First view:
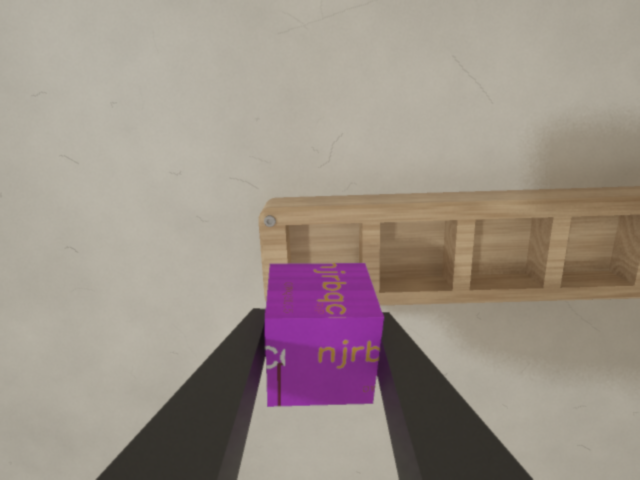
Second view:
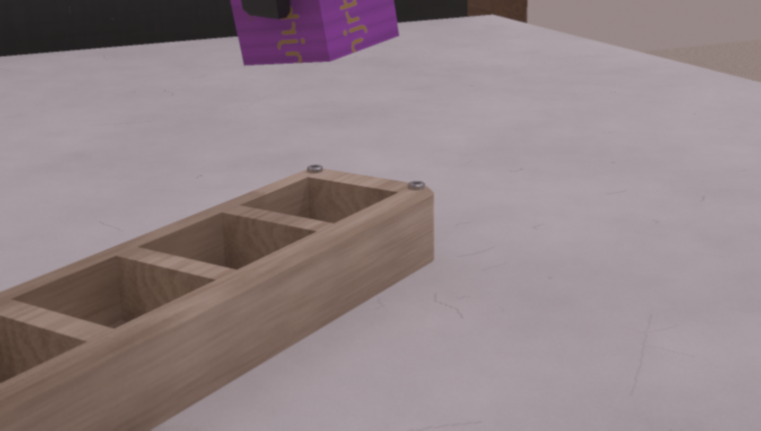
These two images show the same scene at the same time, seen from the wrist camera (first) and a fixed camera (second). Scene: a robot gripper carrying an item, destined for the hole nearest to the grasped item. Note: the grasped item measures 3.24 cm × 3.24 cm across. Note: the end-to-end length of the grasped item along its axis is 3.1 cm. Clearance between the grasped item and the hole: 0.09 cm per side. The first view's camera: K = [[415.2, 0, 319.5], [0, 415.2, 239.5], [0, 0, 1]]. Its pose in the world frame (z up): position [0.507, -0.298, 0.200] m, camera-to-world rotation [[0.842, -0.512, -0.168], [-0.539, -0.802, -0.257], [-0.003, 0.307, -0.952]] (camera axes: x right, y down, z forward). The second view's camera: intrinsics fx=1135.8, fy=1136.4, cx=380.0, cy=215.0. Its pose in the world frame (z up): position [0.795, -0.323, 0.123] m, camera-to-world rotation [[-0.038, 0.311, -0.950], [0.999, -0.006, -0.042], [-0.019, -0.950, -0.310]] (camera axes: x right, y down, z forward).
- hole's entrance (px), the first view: (324, 260)
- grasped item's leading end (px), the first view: (316, 303)
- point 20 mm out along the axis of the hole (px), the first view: (325, 277)
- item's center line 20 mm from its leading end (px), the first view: (320, 339)
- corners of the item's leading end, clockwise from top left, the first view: (269, 263), (365, 263), (358, 339), (271, 340)
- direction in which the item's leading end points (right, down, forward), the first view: [-0.07, -0.43, 0.90]
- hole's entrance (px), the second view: (320, 198)
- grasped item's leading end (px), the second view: (322, 50)
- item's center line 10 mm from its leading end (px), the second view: (315, 16)
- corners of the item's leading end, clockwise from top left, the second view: (243, 65), (315, 41), (399, 36), (330, 61)
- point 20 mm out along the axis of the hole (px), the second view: (317, 133)
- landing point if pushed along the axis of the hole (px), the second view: (327, 195)
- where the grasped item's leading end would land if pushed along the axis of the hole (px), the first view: (317, 259)
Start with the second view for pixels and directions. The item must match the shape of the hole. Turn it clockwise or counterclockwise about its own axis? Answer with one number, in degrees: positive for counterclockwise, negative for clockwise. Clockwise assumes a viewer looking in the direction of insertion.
4
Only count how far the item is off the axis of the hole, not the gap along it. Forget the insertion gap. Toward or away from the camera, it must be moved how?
Toward the camera
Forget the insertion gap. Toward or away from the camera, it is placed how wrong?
Too far away from the camera
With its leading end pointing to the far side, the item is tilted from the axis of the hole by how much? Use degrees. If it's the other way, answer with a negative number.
-1
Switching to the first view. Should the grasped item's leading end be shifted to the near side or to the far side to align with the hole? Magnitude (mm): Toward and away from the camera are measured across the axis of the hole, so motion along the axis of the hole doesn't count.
0.1 mm to the far side
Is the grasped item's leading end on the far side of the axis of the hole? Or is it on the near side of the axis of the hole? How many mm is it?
0.1 mm to the near side
